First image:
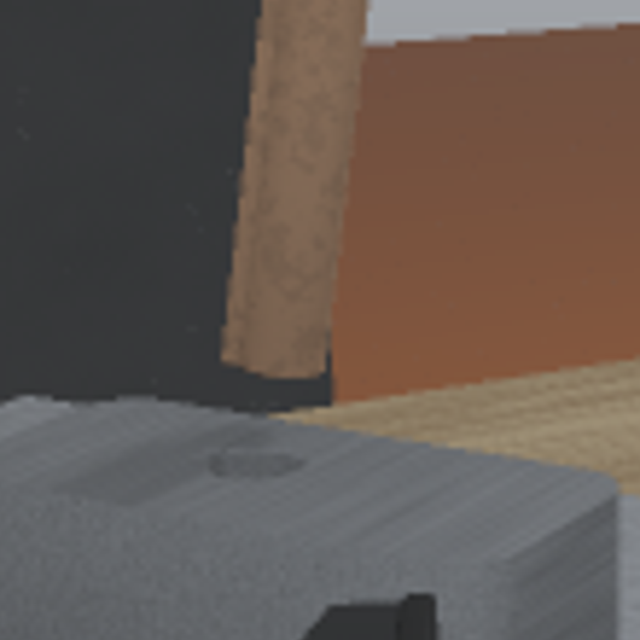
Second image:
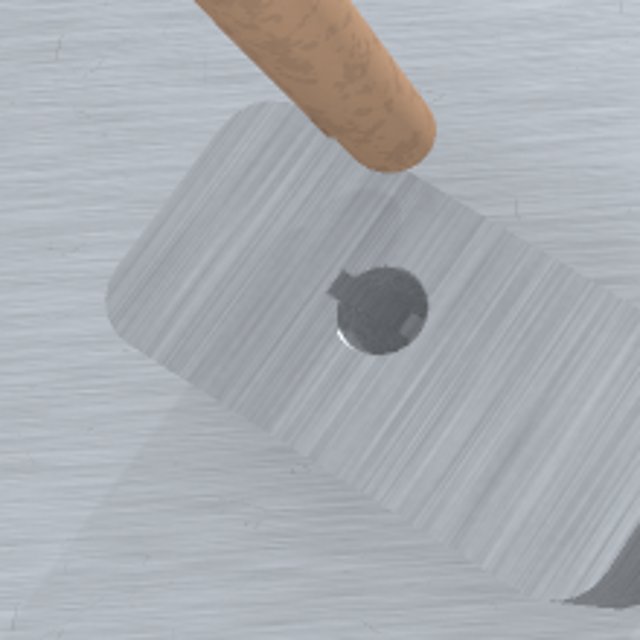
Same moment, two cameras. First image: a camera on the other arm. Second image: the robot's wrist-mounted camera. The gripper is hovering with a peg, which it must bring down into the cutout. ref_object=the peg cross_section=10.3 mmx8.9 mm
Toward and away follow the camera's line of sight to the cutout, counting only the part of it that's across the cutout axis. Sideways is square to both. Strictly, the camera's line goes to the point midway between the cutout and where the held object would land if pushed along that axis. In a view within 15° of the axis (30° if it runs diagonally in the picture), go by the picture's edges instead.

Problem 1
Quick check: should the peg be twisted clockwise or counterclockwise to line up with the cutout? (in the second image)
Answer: clockwise

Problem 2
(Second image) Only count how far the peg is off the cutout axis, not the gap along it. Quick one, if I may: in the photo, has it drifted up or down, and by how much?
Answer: Up, 15.0 mm

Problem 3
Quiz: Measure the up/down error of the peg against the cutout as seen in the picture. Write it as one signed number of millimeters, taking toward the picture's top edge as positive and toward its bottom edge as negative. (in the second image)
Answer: +15.0 mm

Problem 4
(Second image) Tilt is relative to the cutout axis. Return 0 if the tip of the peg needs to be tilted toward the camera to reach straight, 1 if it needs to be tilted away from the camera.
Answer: 0
